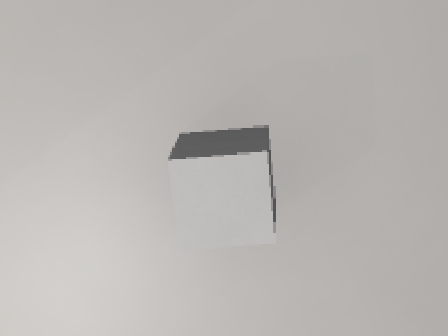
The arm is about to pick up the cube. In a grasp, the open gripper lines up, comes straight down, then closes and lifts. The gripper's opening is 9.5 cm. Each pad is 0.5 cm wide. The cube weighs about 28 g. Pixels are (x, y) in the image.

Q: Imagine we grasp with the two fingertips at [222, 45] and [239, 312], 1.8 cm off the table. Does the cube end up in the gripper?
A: Yes.
